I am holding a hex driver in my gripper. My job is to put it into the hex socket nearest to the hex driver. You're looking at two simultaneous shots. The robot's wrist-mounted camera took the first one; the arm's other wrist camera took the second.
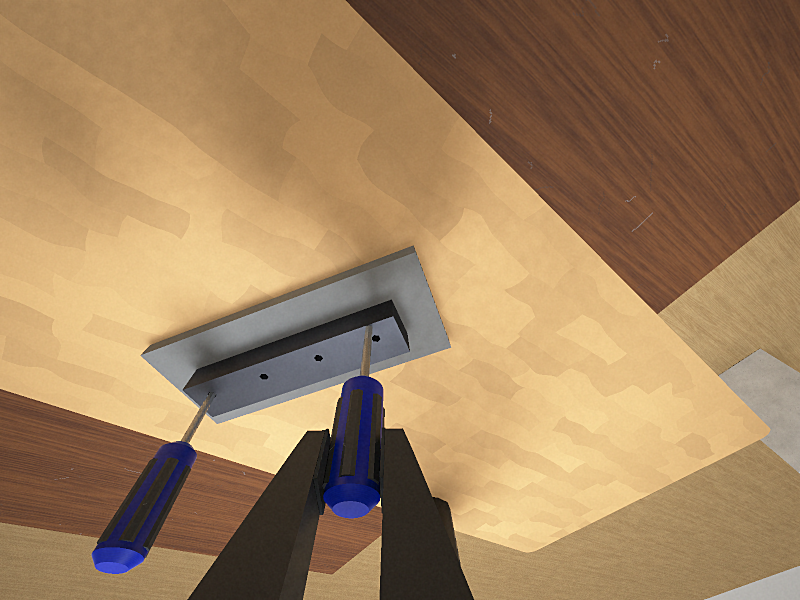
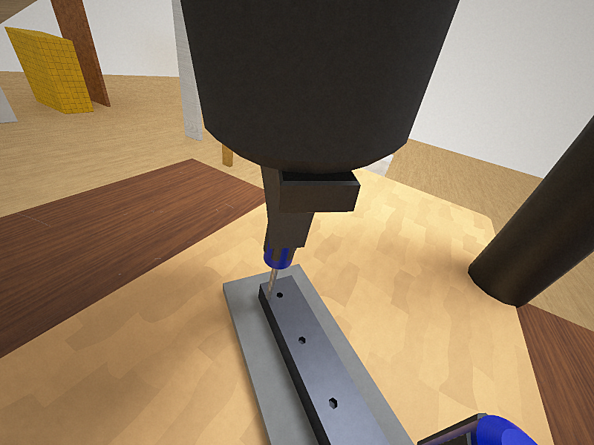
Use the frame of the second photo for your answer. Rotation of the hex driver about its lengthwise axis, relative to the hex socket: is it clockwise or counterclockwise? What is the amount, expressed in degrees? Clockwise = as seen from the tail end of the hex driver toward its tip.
Hard to tell from this view: somewhere between 31° clockwise and 8° counterclockwise. I'd look again from closer, or from another side.
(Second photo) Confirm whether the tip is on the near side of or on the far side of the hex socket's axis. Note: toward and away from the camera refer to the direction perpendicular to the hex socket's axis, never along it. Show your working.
The second photo: tip at (268, 297), hex socket at (279, 295)
The first photo: tip at (369, 327), hex socket at (375, 338)
Let g be the gap along the axis, d the offset away from the second photo's camera, and s the offset to the right in the second photo
s ≈ -7.2 mm
In the second photo it looks -3.0 mm out along the axis: 0.59 g + 0.81 d + 0.03 s = -3.0
In the first photo it looks -3.3 mm across the axis (right is positive): 0.99 d - 0.17 s = -3.3
Solving: g = 1.6 mm, d = -4.6 mm
=> near side
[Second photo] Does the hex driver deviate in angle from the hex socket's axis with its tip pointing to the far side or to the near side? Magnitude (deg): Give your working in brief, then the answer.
If it were straight, the hex driver would be seen about 35° from end-on
It's seen about 33° from end-on
Its tail end leans 35 - 33 = 2° to the near side, so its tip points to the far side
=> 2° to the far side
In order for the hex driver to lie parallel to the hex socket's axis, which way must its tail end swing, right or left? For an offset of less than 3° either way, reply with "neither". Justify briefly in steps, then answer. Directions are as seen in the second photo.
Tip at (268, 297)
30 mm back along its center line: (275, 268)
If it were straight, that would be at (274, 266)
The difference has a component of 1.7 px right
At about 1.73 px/mm, that's 1.7 / 1.73 = 1.0 mm
Its tail end leans asin(1.0 / 30) = 2° that way, so its tip points left
=> neither
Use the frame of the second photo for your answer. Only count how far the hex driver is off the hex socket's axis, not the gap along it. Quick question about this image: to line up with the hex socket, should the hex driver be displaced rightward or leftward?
It should be displaced rightward.
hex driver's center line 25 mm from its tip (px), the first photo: (365, 364)
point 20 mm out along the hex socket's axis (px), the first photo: (376, 365)
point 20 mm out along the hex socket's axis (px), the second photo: (284, 275)
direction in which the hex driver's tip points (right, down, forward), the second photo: [-0.21, 0.76, 0.61]
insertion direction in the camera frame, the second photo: [-0.18, 0.79, 0.58]
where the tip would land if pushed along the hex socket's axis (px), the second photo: (268, 298)
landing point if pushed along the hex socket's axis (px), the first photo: (369, 326)
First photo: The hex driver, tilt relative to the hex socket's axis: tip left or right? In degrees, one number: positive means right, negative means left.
+3
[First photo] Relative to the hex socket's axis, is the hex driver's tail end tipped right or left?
left
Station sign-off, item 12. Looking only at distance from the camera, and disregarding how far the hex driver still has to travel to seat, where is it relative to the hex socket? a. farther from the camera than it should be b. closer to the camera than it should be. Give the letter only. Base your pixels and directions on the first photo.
b
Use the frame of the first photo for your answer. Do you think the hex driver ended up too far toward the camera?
Yes
